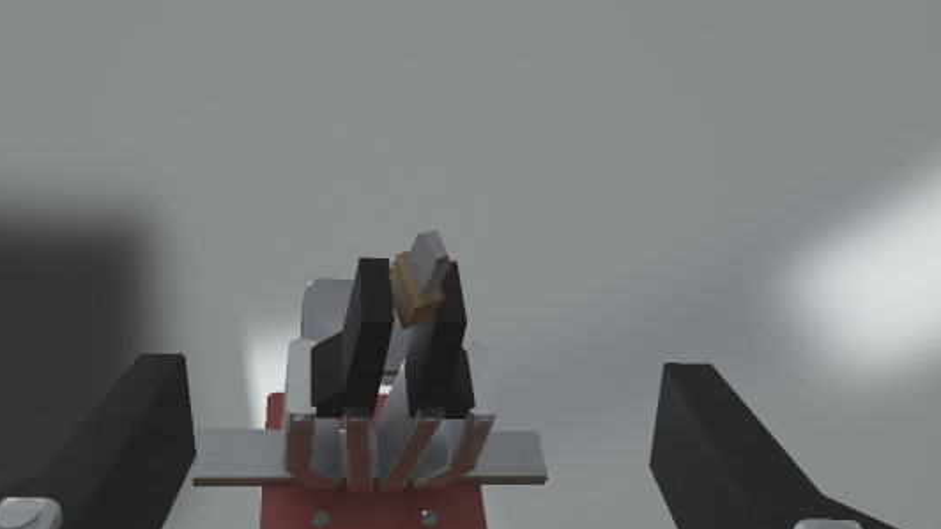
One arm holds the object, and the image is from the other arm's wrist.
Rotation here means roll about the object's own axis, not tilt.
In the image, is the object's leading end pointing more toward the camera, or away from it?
toward
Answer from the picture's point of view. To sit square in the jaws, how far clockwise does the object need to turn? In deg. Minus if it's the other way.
20
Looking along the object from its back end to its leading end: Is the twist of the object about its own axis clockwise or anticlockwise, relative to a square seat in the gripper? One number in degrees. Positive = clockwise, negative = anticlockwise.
20
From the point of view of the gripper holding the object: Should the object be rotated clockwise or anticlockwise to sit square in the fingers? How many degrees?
anticlockwise, 20 degrees
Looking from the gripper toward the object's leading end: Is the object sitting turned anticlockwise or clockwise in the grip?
clockwise
